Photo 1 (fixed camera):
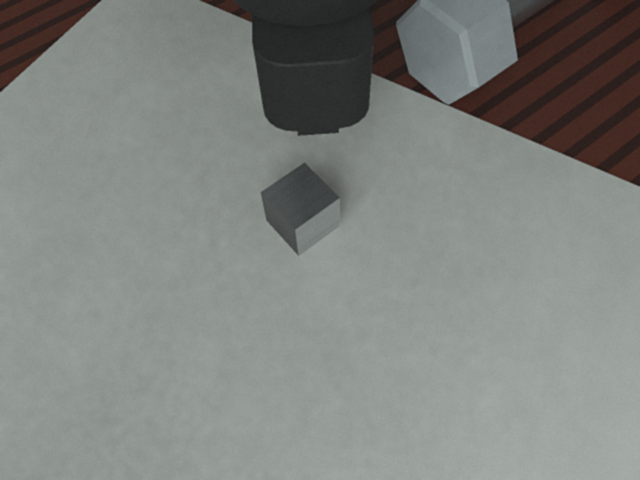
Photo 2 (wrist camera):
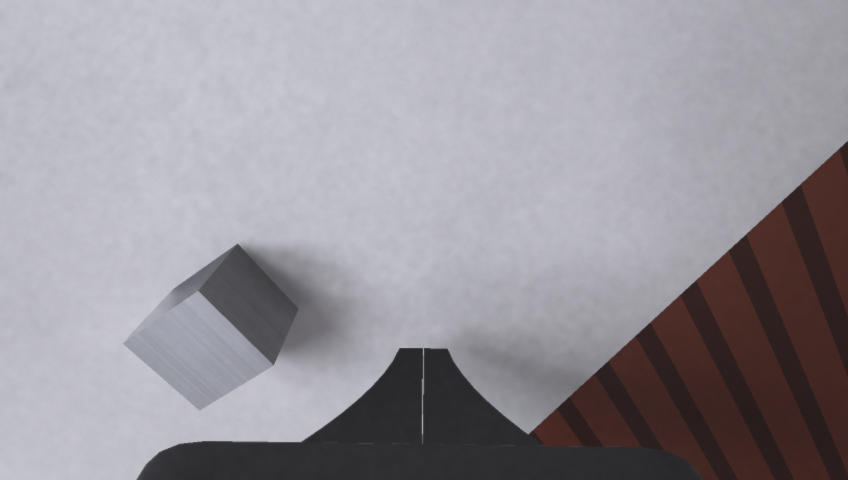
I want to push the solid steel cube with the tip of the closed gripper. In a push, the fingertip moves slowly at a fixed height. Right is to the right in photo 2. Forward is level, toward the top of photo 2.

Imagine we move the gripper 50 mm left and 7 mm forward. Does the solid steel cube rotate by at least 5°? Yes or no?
No

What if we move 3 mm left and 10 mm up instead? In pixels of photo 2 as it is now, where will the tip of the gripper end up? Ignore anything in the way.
(413, 378)

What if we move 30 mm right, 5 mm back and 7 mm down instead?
(521, 356)
